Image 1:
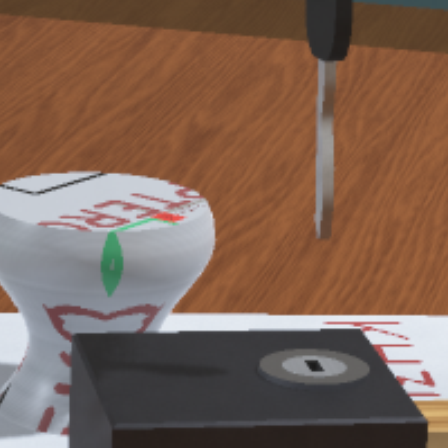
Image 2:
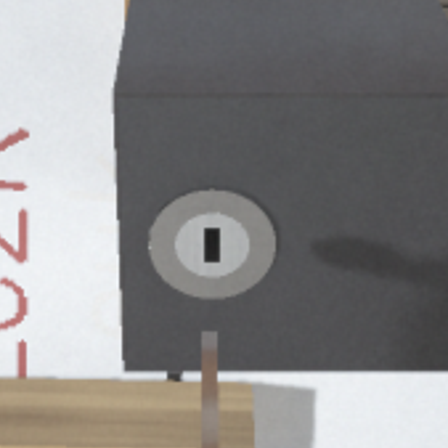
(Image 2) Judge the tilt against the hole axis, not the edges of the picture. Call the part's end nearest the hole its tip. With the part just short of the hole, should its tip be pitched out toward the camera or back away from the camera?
Back away from the camera
